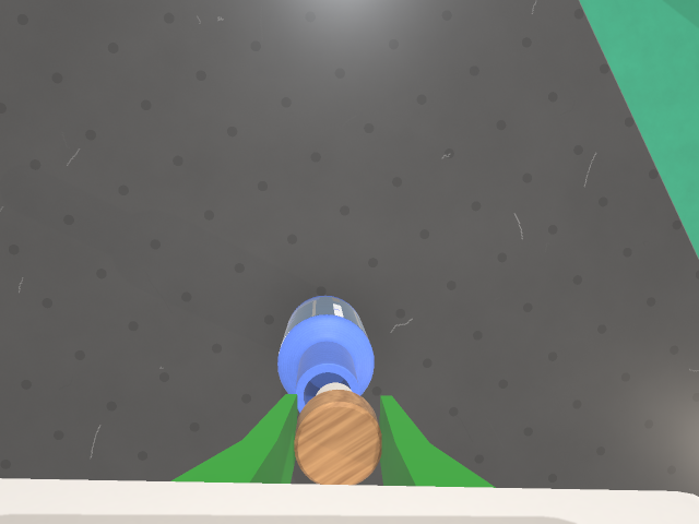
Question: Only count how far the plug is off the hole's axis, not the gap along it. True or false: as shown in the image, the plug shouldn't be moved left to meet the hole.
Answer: False
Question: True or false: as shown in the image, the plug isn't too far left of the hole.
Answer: True
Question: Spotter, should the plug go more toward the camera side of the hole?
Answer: No
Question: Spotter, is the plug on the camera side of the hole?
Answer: Yes
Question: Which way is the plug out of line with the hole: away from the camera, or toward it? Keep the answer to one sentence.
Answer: It is out of line toward the camera.
